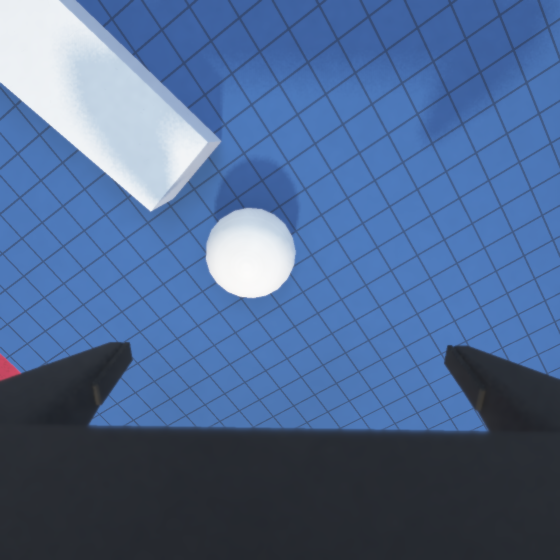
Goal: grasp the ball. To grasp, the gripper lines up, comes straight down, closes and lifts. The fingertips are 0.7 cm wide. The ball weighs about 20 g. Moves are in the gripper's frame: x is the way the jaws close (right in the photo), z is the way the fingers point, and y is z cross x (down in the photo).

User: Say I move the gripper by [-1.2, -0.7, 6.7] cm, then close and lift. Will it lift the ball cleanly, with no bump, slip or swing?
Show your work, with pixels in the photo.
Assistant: Open fingertips: [159, 262] and [366, 263]
Their height above the table: 1.6 cm
Way in: clear.
The fingers overlap it by 2.4 cm from their tips.
Width at the pads: 3.9 cm
Once gripped, the pads press on it about 10° from head-on.
Weight: about 20 g
Center of mass: [250, 253], 0.6 cm horizontally from the middle of where it's gripped
The pads can hold that.
Answer: Yes.
